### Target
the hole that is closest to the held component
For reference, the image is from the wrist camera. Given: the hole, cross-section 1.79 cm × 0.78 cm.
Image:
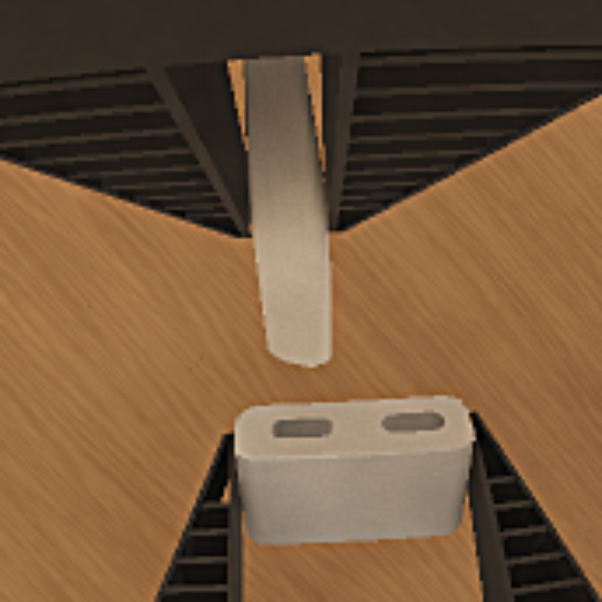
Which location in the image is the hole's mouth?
x=302, y=428
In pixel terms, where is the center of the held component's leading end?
x=300, y=358
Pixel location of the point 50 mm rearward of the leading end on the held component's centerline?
x=288, y=218
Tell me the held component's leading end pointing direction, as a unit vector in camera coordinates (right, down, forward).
[0.13, 0.69, 0.71]
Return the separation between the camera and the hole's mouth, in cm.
22.3 cm
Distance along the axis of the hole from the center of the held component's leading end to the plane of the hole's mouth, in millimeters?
28.1 mm
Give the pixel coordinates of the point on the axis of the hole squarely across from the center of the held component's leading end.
x=297, y=347
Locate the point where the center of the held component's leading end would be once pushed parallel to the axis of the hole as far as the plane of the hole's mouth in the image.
x=304, y=439
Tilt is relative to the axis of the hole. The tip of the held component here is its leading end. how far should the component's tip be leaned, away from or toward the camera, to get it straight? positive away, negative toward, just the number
-18°
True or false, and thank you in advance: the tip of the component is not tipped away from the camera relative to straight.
False
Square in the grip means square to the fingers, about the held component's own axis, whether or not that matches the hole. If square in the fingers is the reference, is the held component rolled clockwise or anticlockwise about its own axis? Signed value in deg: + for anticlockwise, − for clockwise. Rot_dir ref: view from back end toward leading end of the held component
-17
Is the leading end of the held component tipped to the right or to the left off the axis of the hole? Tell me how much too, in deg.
right, 1°
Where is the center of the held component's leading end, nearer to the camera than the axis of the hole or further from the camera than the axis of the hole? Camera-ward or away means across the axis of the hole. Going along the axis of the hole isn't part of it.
nearer
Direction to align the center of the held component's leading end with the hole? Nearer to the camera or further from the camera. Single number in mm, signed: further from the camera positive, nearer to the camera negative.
4.8
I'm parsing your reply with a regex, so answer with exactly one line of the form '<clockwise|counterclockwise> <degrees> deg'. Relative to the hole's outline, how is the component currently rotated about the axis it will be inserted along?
clockwise 17 deg
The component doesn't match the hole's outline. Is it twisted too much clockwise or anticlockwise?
clockwise
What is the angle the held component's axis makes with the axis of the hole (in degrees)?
18°
